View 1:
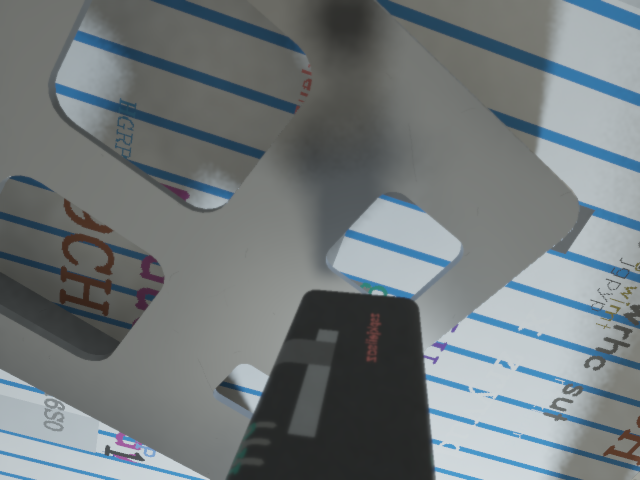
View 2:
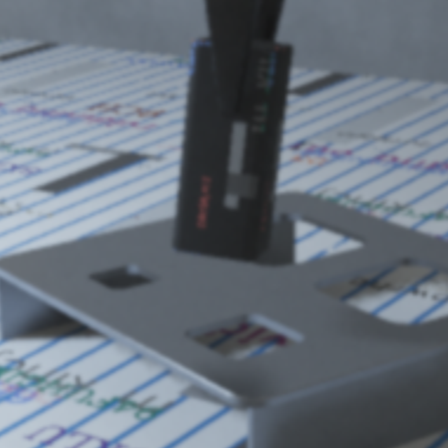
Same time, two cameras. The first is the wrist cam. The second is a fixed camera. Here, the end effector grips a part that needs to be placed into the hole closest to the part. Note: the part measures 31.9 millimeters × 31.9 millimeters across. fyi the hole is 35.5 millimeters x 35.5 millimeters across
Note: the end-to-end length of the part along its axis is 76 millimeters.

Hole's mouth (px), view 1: (393, 256)
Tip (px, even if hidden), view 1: (357, 342)
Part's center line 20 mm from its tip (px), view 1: (350, 391)
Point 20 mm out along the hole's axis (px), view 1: (400, 289)
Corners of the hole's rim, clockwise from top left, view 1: (391, 183), (471, 250), (395, 317), (318, 261)
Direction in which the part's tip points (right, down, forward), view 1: [0.17, -0.36, 0.92]
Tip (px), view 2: (221, 248)
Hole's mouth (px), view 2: (243, 335)
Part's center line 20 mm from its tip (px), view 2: (226, 196)
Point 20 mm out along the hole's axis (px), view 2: (243, 285)
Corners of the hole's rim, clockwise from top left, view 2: (178, 332), (252, 312), (310, 338), (233, 361)
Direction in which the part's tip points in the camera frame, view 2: [-0.08, 0.93, 0.36]
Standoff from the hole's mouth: 30 mm
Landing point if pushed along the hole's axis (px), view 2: (221, 321)
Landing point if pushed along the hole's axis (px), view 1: (355, 285)
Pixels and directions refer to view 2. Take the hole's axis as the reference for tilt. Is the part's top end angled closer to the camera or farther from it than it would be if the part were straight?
It's angled farther from the camera.
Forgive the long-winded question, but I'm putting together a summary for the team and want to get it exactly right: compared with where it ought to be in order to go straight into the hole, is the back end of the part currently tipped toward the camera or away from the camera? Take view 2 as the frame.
Away
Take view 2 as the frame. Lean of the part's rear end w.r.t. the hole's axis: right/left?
Right
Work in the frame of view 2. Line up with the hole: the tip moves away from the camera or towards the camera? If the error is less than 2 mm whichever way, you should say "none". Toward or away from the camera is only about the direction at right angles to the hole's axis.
Towards
